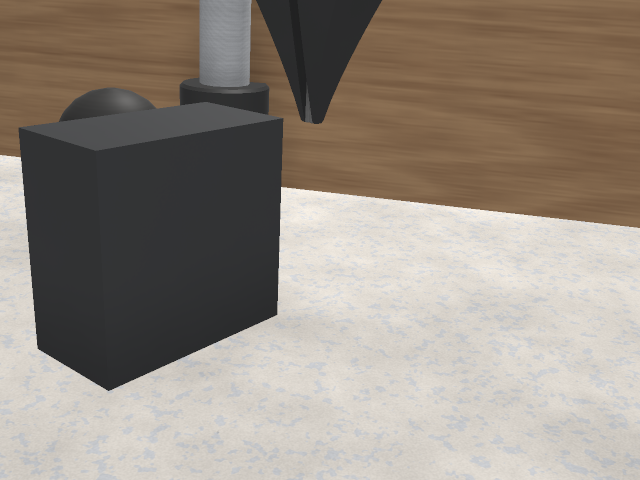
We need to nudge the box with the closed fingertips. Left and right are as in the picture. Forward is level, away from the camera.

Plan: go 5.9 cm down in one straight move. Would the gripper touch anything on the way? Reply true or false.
false
